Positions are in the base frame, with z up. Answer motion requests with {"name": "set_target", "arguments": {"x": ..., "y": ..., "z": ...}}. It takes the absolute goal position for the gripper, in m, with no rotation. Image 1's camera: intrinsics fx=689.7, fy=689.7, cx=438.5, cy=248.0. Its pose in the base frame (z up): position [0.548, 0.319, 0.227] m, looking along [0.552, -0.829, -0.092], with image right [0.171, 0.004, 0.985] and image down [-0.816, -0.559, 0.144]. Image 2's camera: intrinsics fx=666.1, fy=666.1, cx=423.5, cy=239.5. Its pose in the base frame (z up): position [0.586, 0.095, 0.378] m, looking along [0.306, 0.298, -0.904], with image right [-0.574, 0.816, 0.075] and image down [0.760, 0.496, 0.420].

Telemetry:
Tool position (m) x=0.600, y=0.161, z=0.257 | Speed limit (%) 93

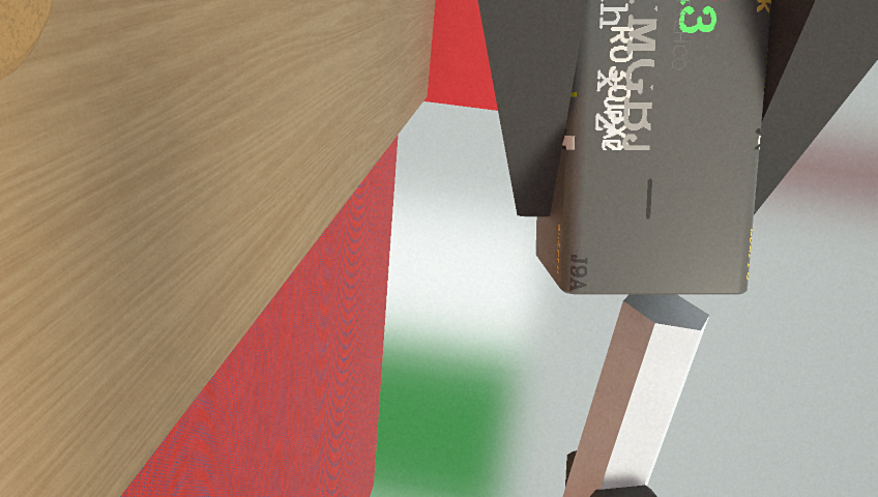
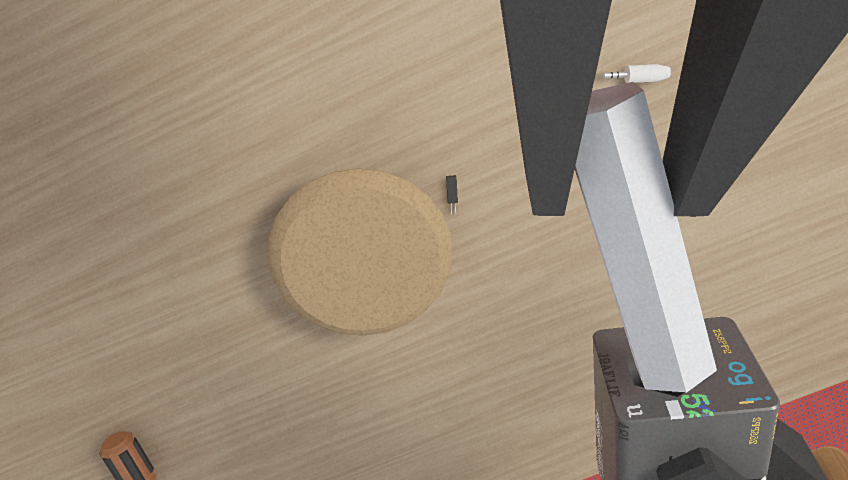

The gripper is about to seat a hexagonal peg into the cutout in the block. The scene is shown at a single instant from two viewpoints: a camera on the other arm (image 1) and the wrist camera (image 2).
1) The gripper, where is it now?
x=0.600, y=0.161, z=0.257
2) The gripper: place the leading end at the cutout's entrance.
{"name": "set_target", "arguments": {"x": 0.604, "y": 0.167, "z": 0.248}}
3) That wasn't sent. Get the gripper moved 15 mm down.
{"name": "set_target", "arguments": {"x": 0.600, "y": 0.161, "z": 0.242}}
